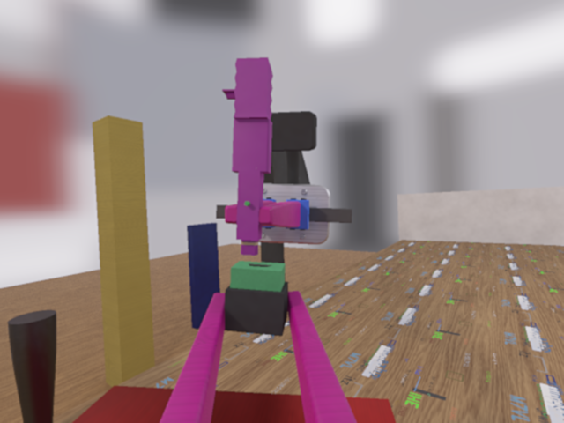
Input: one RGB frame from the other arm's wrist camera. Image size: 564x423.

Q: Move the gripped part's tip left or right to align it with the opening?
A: Right

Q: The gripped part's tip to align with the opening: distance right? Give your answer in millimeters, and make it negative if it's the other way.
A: +4.4
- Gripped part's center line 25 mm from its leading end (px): (250, 196)
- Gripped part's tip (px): (248, 254)
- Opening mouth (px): (259, 265)
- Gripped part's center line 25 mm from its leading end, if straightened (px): (250, 196)

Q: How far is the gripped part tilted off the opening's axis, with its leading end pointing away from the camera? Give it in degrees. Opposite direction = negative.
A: -2

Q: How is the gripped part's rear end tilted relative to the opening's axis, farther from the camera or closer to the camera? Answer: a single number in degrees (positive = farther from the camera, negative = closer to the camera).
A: +2

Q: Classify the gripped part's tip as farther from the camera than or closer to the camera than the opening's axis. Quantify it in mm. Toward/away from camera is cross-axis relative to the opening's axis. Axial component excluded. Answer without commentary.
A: 9.9 mm farther

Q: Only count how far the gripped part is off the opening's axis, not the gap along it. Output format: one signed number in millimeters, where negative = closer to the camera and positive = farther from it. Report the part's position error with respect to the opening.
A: 9.9
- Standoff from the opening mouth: 2.3 mm

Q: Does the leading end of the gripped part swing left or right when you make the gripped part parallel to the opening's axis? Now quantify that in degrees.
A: 0 degrees
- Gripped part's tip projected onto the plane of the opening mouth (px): (248, 260)
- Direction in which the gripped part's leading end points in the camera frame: [-0.03, 1.00, -0.01]
